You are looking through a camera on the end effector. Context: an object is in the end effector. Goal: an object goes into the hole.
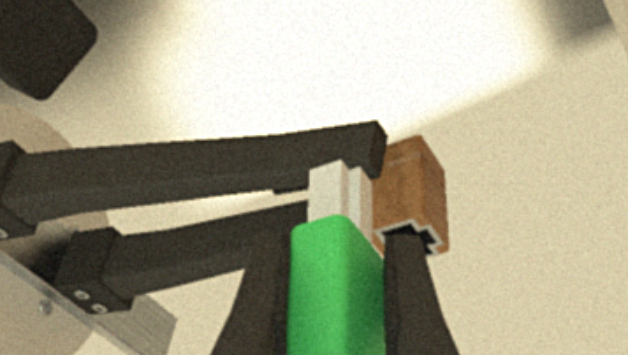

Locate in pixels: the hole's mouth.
(407, 242)
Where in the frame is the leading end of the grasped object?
(339, 182)
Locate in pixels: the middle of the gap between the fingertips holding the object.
(337, 262)
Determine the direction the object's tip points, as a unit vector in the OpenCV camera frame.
[0.01, -0.83, 0.56]
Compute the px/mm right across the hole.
4.7
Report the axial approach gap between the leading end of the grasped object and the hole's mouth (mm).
5 mm
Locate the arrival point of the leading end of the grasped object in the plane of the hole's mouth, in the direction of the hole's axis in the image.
(340, 161)
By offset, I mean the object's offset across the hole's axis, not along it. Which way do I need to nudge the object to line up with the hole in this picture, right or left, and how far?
Right, 14 mm
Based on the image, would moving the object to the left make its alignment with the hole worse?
Yes
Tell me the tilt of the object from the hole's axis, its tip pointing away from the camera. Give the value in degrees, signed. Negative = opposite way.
0
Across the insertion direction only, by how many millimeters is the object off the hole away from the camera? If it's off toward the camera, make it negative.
-26 mm
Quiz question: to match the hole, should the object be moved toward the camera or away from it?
Away from it
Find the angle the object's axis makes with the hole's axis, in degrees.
0°
